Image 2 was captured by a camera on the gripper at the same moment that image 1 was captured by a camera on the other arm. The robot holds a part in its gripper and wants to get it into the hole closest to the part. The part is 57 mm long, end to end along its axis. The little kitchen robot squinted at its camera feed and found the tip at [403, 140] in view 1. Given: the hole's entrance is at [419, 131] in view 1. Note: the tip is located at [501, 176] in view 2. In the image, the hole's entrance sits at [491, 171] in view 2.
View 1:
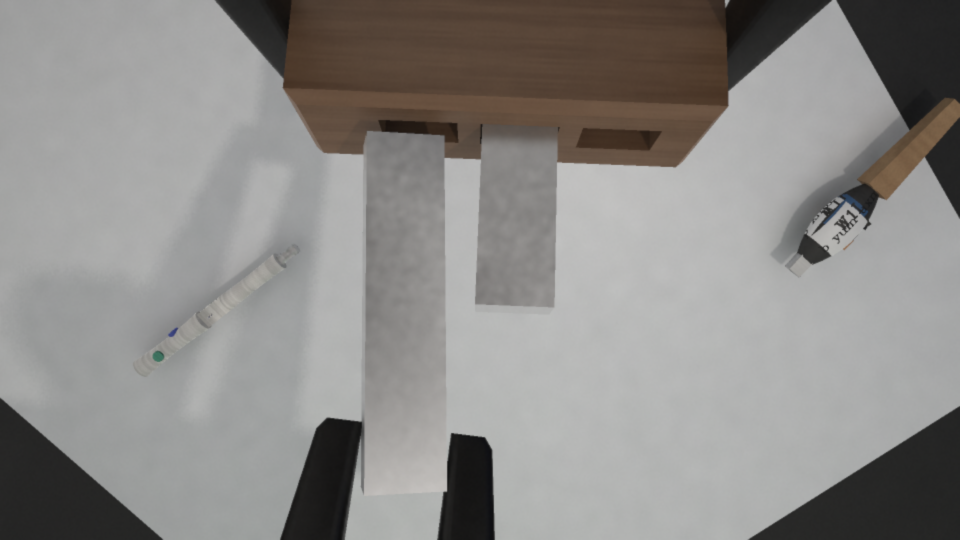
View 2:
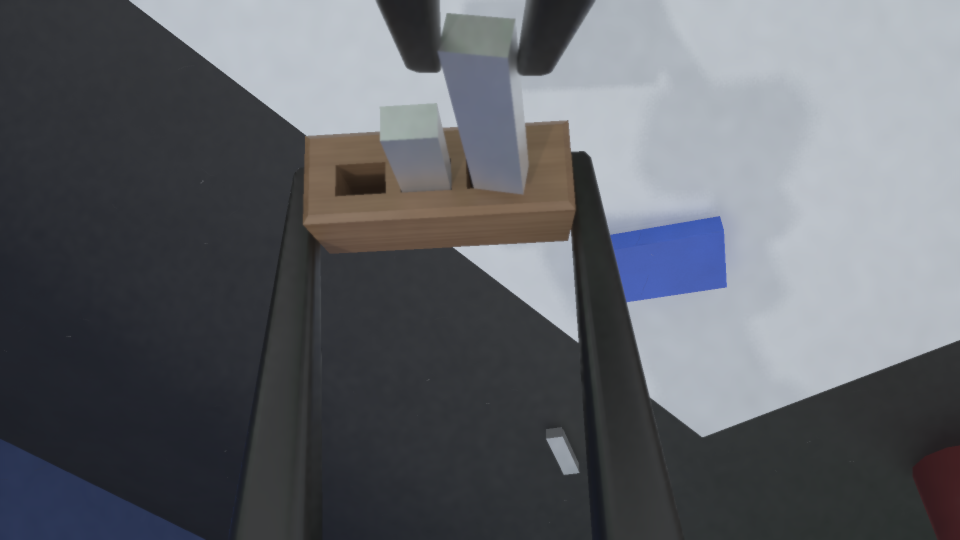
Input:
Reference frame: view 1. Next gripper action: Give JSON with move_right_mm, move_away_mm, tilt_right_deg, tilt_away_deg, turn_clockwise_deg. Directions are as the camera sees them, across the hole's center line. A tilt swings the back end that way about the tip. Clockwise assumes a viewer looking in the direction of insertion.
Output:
{"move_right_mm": 2.7, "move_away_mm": 2.5, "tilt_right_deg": -4, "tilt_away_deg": -4, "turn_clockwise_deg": -13}
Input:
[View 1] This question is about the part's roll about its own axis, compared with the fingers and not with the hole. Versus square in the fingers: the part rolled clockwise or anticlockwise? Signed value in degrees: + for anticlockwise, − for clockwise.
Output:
-10
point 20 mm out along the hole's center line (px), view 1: [412, 243]
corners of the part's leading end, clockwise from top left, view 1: [366, 130], [444, 135], [436, 150], [363, 146]
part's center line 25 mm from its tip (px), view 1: [402, 287]
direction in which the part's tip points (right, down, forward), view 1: [-0.01, -0.99, 0.13]
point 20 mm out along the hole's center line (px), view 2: [488, 138]
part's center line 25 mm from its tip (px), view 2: [492, 126]
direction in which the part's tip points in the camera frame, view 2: [0.11, 0.32, 0.94]
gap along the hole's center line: 2.9 mm
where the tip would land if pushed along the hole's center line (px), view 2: [501, 181]
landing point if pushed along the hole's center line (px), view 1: [404, 124]
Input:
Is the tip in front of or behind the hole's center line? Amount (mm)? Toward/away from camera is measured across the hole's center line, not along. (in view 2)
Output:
2.8 mm in front
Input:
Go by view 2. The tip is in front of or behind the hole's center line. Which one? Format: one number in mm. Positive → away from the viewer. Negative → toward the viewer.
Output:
-2.8
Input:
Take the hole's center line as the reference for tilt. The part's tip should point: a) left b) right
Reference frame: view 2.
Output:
a
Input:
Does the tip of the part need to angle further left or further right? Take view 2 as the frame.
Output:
Further left
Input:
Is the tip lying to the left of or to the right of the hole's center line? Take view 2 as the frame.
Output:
right
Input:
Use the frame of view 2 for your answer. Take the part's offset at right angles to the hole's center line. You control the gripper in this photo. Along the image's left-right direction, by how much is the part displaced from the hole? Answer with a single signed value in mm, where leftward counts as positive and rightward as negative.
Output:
-2.4 mm
